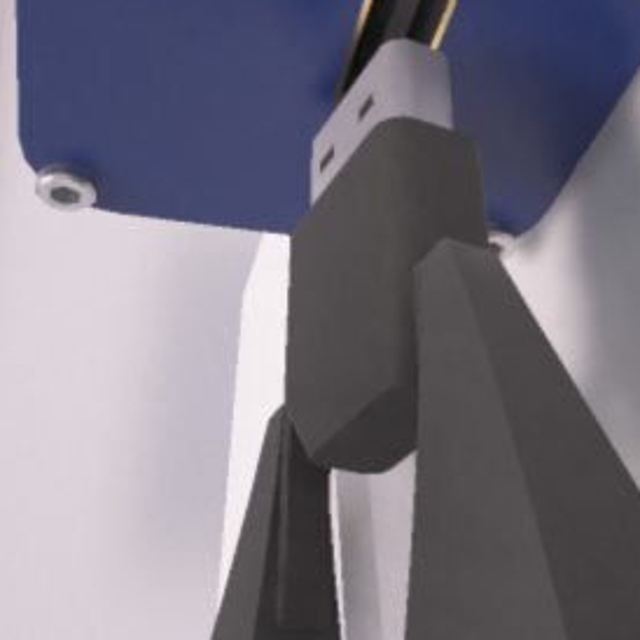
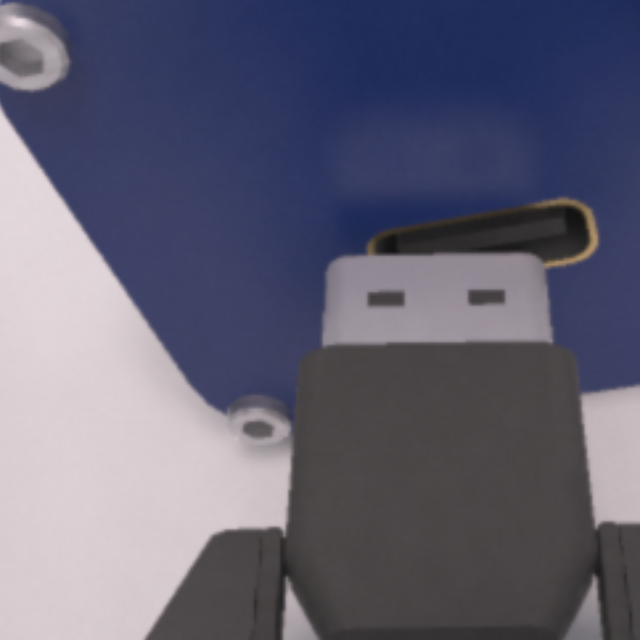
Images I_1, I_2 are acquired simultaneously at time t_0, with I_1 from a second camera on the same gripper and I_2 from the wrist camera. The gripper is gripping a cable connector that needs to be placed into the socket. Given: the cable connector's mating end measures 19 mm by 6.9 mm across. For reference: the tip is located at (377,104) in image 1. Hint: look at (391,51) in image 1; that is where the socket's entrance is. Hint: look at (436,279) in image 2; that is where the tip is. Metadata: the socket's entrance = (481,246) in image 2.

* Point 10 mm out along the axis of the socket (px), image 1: (394,128)
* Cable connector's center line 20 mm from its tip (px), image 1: (381,276)
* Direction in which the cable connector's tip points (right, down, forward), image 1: [-0.01, -0.77, 0.64]
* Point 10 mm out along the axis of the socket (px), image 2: (486,332)
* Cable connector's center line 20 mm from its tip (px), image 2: (439,472)
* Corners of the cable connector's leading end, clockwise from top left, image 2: (325,254), (546,250), (541,302), (331,306)
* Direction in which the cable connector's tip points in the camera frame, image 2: [-0.01, -0.77, 0.64]
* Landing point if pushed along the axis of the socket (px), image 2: (435,250)
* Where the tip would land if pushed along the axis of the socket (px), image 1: (376,78)
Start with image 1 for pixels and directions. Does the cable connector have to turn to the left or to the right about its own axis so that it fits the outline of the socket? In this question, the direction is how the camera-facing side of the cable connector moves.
Left
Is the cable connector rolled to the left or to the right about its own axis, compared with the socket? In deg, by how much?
Right, 13°
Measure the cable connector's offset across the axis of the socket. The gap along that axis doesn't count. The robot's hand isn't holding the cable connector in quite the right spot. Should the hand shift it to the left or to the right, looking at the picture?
It should shift it to the right.
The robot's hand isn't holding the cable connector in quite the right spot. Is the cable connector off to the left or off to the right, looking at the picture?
It's off to the left.
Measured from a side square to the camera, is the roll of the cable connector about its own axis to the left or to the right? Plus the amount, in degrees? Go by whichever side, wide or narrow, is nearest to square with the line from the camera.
Right, 28°
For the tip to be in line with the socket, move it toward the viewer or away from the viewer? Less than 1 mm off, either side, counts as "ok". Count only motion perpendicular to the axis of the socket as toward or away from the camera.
Toward
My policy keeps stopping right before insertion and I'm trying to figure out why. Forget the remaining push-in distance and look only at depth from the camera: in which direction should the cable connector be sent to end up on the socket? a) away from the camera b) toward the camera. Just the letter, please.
b
